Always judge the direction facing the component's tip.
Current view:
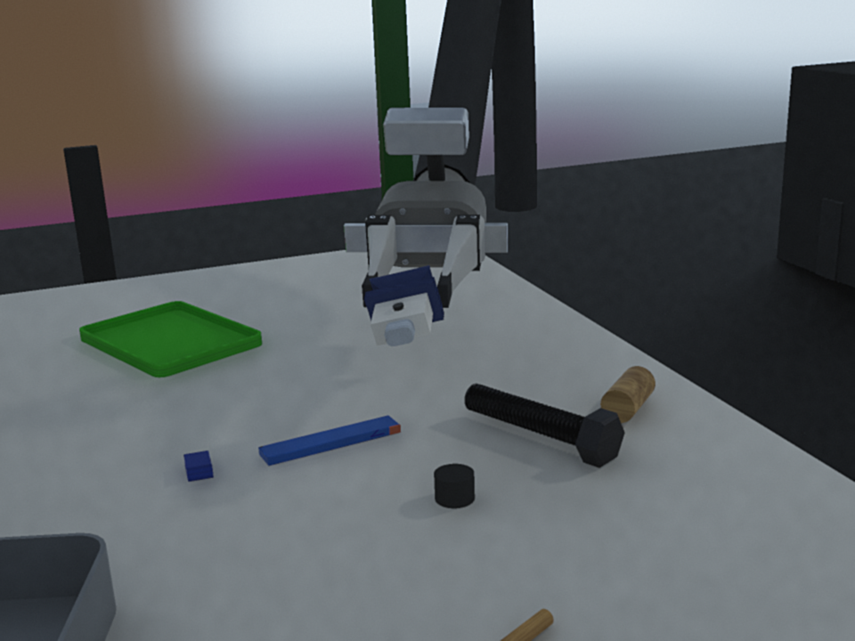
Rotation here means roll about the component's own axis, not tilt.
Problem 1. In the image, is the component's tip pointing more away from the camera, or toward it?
Toward
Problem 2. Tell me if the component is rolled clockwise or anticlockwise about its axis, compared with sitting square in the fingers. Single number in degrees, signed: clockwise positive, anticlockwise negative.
-12
